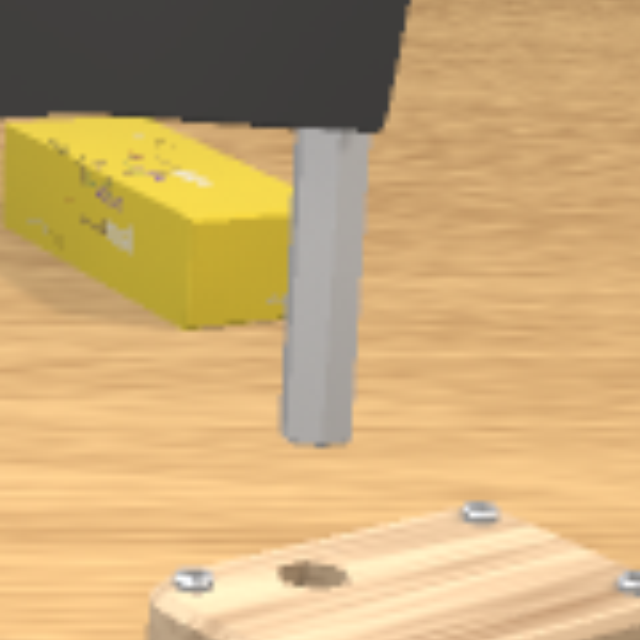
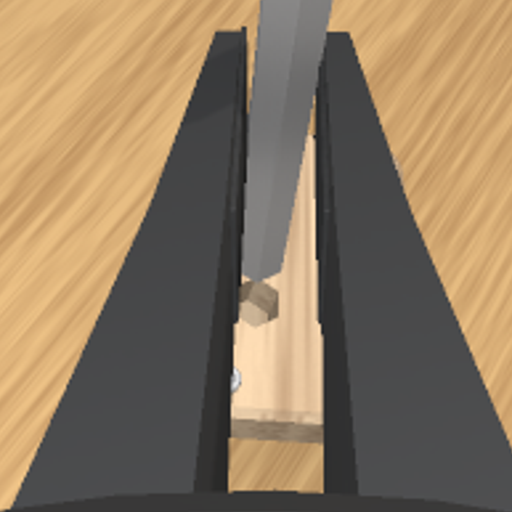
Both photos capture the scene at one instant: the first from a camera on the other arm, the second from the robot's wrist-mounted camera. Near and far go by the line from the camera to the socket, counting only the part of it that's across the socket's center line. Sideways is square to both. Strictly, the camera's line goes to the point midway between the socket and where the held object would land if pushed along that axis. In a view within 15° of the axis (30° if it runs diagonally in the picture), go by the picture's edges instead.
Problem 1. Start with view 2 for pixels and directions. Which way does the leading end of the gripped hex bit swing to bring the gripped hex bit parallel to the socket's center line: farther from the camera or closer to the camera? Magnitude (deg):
1° farther

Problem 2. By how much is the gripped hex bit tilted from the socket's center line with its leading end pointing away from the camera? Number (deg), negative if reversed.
-1

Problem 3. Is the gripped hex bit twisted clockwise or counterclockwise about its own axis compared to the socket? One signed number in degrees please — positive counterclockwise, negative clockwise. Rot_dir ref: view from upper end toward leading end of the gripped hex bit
0

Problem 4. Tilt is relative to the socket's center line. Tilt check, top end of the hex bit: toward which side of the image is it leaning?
Left

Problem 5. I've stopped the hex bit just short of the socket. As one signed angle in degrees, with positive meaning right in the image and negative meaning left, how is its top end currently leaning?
-6°
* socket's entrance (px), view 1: (313, 575)
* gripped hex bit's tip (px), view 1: (314, 440)
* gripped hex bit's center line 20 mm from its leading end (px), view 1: (325, 256)
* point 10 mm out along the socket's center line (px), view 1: (320, 491)
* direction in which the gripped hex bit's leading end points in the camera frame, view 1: [-0.04, 0.92, 0.40]
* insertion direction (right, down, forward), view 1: [-0.05, 0.87, 0.50]
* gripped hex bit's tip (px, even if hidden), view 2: (257, 260)
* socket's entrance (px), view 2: (255, 302)
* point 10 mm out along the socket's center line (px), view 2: (266, 278)
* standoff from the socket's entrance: 15.1 mm
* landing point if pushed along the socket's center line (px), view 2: (242, 297)
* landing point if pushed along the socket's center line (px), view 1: (304, 568)

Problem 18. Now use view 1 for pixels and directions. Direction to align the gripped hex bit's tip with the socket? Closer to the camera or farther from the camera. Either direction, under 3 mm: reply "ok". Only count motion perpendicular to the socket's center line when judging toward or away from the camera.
ok

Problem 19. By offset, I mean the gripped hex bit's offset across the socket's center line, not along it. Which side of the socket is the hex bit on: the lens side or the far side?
the far side
